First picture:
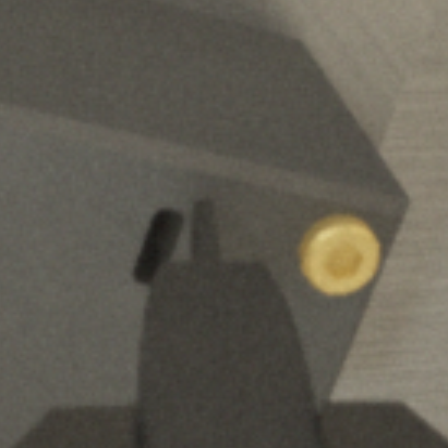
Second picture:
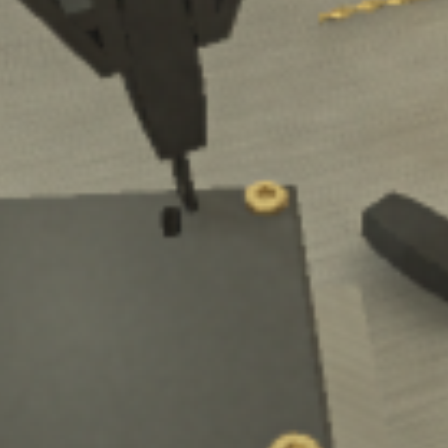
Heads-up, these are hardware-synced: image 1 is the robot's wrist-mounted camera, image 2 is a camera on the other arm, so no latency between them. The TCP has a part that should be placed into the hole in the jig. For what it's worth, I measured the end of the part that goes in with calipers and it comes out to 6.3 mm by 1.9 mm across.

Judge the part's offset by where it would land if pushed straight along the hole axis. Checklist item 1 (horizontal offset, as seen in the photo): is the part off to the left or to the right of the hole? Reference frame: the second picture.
Right
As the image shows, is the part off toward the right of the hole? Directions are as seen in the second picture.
Yes
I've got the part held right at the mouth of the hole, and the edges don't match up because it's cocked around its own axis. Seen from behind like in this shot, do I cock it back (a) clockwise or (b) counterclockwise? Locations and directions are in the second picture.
a
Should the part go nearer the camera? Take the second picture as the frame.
Yes
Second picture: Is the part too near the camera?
No
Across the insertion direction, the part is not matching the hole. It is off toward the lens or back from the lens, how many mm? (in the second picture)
Back from the lens, 2.9 mm.
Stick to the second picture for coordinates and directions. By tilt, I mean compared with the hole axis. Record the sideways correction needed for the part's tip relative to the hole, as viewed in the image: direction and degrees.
Left, 7°
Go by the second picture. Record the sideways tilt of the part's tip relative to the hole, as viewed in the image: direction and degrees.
Right, 7°
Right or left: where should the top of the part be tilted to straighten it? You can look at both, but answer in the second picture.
right
